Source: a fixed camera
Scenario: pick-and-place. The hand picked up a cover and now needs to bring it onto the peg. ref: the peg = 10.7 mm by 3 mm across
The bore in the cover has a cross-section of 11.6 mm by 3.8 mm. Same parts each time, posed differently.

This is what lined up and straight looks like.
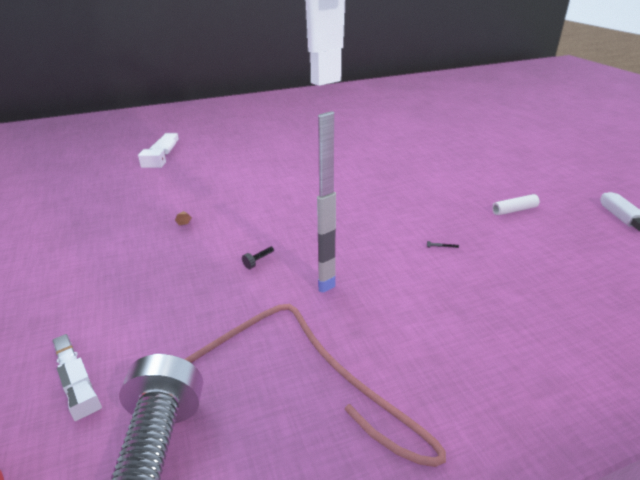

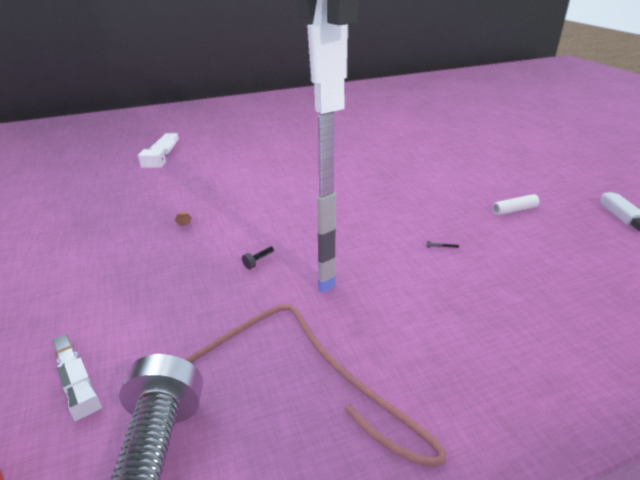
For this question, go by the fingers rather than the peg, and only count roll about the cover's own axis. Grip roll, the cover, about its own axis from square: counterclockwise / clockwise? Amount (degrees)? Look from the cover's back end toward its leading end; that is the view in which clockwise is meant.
7° clockwise
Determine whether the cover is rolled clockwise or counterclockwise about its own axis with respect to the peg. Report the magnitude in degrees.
7° clockwise
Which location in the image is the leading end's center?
(329, 110)
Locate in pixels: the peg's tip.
(326, 113)
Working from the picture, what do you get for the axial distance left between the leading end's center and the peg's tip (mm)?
1

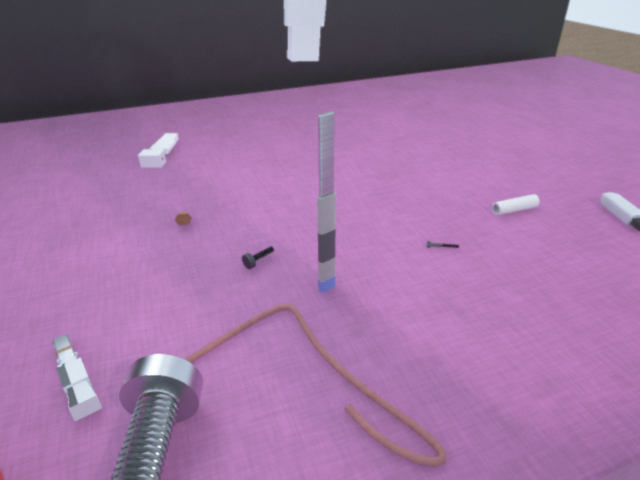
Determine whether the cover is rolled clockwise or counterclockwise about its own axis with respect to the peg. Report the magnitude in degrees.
18° clockwise
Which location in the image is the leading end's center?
(303, 59)
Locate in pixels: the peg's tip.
(326, 113)
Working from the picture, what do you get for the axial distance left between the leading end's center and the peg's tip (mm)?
28

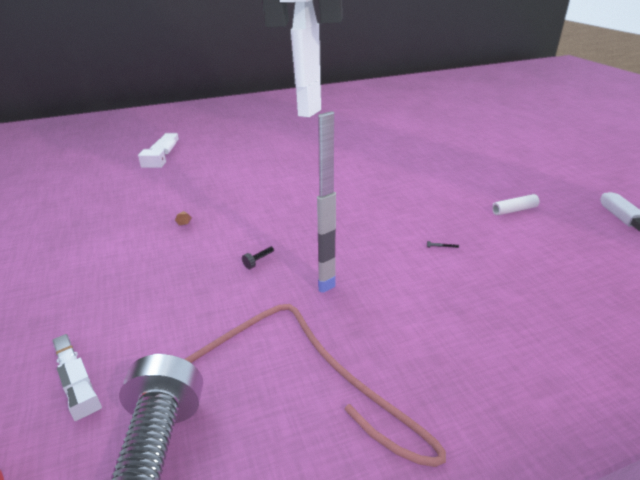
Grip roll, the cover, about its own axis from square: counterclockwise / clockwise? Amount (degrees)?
20° clockwise
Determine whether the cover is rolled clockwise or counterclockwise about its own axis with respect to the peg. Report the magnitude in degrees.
27° counterclockwise
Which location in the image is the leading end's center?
(309, 112)
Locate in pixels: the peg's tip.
(326, 113)
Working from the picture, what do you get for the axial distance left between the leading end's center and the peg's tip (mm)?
0

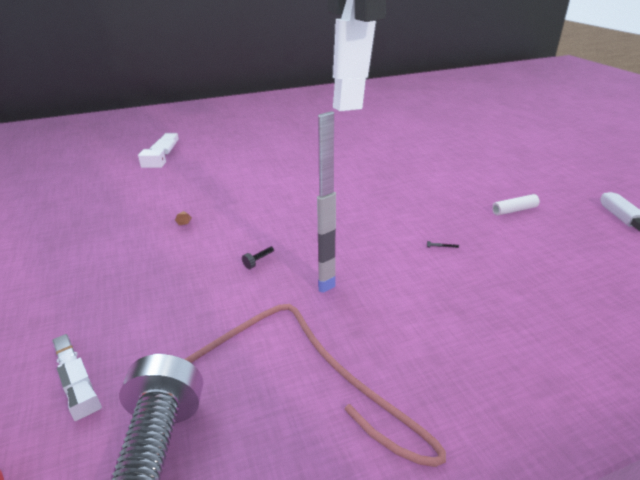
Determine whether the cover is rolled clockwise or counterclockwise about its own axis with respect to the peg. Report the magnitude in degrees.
6° clockwise
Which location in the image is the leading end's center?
(347, 108)
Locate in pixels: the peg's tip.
(326, 113)
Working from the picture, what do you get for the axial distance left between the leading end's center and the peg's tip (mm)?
3

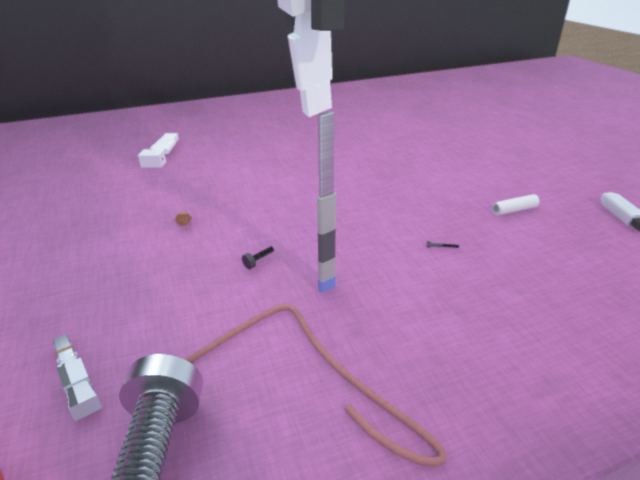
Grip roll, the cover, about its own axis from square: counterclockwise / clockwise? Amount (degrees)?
2° clockwise
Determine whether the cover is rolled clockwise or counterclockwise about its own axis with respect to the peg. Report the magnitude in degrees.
7° clockwise
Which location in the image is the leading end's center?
(317, 109)
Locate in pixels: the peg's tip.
(326, 113)
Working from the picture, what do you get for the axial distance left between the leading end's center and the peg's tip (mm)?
2

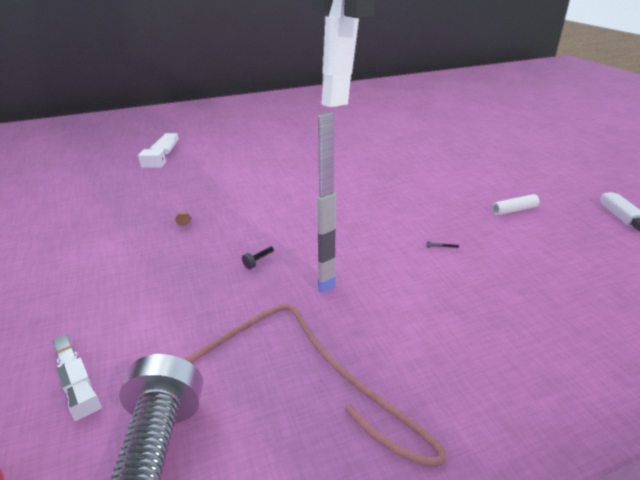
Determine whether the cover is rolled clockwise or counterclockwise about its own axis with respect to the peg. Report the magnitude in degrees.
10° counterclockwise
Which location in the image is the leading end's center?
(334, 104)
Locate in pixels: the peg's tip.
(326, 113)
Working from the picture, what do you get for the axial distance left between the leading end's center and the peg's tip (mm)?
3

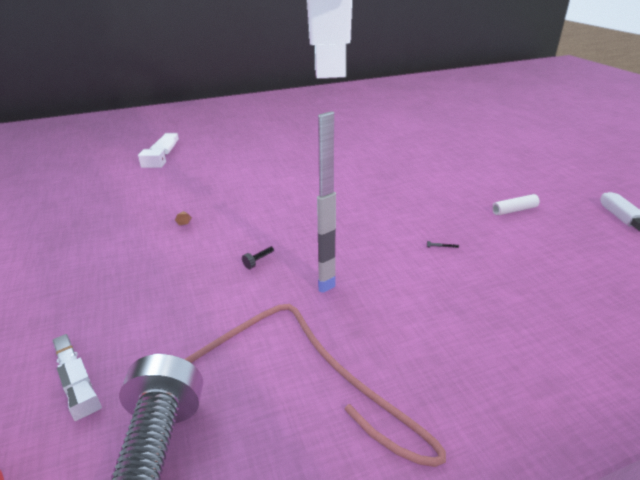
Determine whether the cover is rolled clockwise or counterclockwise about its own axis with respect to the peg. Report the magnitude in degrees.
33° clockwise
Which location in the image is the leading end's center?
(330, 75)
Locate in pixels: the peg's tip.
(326, 113)
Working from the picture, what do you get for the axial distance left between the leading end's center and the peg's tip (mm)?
21
